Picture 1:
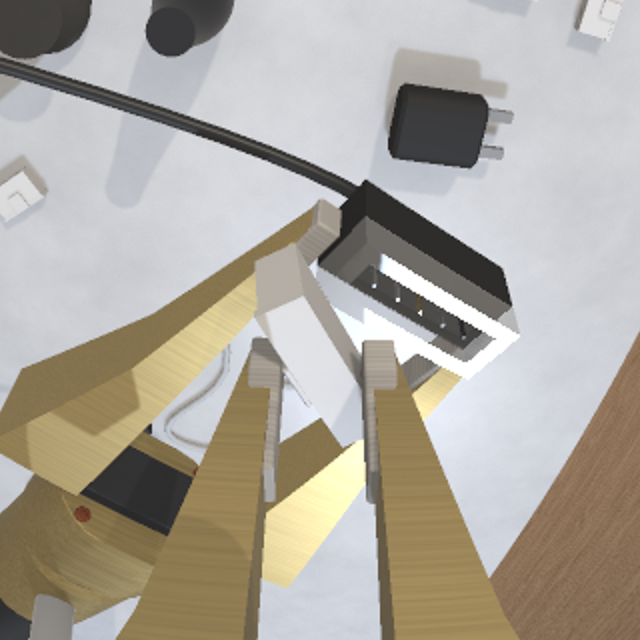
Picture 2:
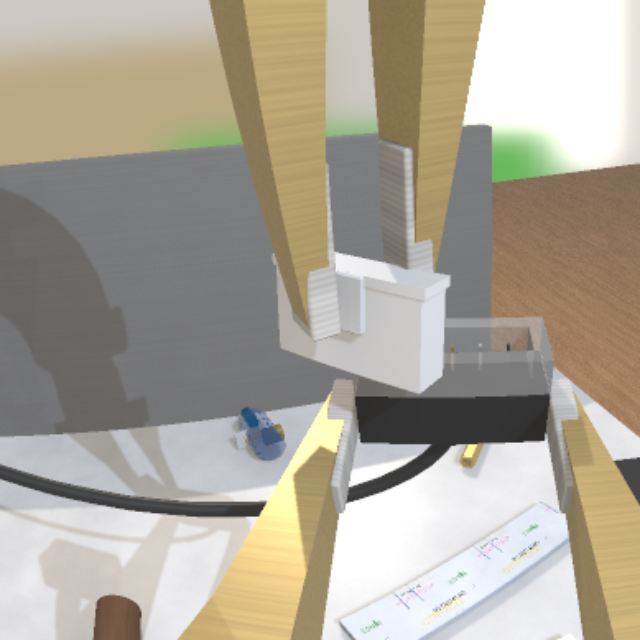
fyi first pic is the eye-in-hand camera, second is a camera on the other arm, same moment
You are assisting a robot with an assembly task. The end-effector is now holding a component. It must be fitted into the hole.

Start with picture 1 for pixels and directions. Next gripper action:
Swing the component's tail end 9.0° to the left and 7.9° away from the viewer, pivoting on its leading end. Turn it 28.3° anticlockwise, as seen from its tail end. Shift the component 21 mm to the right and 3 mm away from the viewer. Then slide it straight in.
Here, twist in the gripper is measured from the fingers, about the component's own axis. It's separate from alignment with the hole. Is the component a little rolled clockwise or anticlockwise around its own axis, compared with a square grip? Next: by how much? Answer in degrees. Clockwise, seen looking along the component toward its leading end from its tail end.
26.1° anticlockwise
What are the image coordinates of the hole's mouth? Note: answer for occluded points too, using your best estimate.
(421, 317)
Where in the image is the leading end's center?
(312, 315)
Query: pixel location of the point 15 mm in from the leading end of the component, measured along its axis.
(321, 360)
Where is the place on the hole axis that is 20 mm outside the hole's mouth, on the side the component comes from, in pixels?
(428, 390)
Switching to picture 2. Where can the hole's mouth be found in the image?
(452, 339)
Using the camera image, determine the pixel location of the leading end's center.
(357, 363)
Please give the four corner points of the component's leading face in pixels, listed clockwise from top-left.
(280, 349), (307, 336), (442, 376), (419, 395)
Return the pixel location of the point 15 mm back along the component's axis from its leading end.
(356, 292)
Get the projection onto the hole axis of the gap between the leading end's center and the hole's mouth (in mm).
2
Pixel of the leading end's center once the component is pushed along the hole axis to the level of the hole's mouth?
(358, 371)
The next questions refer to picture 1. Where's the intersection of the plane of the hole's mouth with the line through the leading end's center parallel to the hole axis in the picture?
(313, 308)
